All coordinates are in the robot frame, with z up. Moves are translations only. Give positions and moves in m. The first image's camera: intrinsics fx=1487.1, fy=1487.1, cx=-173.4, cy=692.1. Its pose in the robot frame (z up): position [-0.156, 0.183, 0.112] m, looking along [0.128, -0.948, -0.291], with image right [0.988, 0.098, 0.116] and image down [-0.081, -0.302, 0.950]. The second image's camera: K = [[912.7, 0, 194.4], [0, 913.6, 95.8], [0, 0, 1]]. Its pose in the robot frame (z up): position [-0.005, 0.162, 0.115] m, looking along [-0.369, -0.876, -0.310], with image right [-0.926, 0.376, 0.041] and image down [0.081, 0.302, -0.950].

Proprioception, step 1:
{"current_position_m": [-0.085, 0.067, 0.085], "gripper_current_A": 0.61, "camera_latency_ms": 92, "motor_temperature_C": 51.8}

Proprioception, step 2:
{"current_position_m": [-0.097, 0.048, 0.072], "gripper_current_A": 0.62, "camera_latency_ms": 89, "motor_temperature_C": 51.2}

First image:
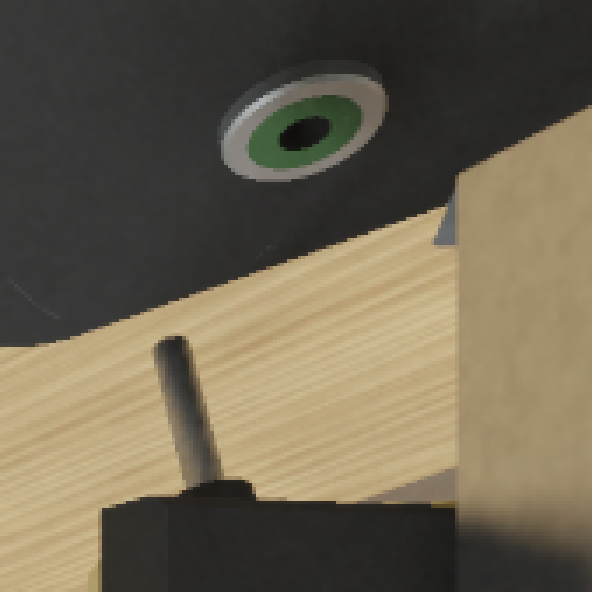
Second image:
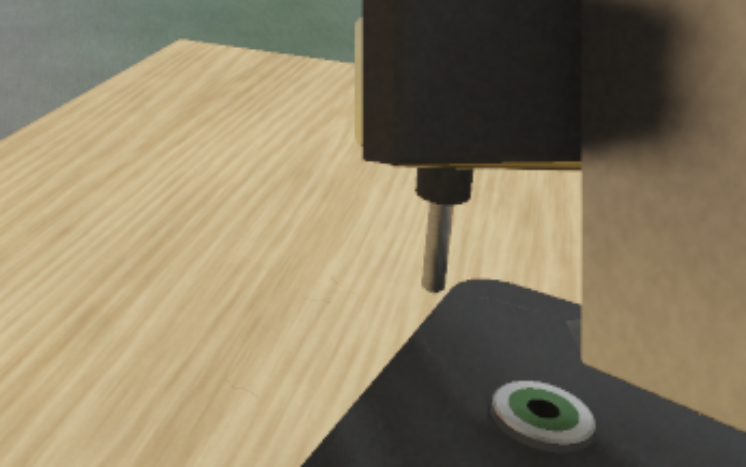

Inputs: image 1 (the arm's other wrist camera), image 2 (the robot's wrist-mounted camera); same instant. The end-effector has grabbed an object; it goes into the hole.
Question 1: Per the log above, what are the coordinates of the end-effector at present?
[-0.097, 0.048, 0.072]
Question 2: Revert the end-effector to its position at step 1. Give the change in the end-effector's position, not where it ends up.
[0.012, 0.019, 0.013]
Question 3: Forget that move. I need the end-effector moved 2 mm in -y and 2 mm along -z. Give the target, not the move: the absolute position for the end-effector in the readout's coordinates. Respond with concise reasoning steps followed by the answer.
Now at [-0.097, 0.048, 0.072]
Move by [0.000, -0.002, -0.002]
x: -0.097 + 0.000 = -0.097
y: 0.048 - 0.002 = 0.046
z: 0.072 - 0.002 = 0.070
Answer: [-0.097, 0.046, 0.070]
